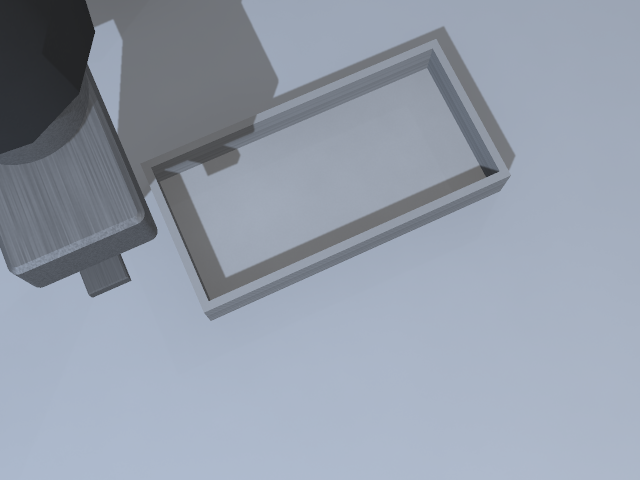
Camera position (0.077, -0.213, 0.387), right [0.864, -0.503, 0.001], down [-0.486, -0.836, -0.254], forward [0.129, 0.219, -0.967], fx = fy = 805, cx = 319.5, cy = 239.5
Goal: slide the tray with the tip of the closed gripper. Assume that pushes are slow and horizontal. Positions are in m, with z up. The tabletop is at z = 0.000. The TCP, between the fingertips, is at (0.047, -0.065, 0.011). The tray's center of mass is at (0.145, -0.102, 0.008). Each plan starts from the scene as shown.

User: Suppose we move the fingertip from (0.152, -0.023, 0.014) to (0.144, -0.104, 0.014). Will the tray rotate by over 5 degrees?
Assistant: No.

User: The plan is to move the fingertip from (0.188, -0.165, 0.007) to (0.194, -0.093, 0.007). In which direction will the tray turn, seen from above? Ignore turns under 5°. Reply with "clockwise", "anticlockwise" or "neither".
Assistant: anticlockwise

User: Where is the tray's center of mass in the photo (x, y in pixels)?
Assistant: (325, 180)

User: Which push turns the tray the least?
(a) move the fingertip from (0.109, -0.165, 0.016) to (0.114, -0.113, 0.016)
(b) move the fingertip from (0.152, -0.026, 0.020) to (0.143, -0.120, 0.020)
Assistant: (b)
